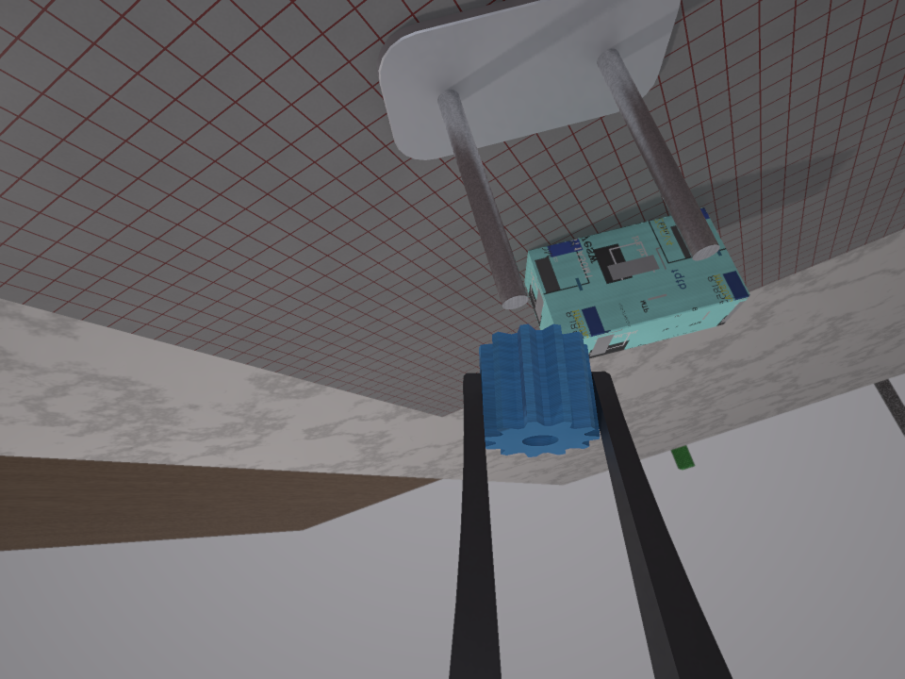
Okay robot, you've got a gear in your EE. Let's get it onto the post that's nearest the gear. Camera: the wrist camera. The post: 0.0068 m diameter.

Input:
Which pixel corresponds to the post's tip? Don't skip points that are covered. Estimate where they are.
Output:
(515, 302)
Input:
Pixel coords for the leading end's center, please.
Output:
(532, 349)
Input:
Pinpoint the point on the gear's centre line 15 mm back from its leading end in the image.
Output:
(537, 408)
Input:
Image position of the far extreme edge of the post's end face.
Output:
(517, 308)
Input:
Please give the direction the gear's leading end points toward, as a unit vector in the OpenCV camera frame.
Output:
[-0.01, -0.89, 0.46]
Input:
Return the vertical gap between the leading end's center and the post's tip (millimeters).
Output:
13.4
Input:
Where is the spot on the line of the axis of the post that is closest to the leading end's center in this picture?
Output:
(531, 350)
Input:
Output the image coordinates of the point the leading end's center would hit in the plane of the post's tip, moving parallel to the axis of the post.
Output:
(516, 301)
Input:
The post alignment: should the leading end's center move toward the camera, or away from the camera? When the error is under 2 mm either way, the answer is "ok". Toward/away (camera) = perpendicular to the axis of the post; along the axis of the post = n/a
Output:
ok
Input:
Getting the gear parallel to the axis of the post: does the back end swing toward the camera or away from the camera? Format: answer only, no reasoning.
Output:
Away
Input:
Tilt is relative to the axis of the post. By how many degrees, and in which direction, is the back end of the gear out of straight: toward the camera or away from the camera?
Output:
7°, toward the camera
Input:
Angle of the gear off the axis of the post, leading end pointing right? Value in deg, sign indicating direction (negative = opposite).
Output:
12
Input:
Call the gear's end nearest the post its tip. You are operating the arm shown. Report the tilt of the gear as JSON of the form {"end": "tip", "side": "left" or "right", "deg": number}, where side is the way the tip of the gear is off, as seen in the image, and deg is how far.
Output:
{"end": "tip", "side": "right", "deg": 12}
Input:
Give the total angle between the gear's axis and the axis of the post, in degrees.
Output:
14
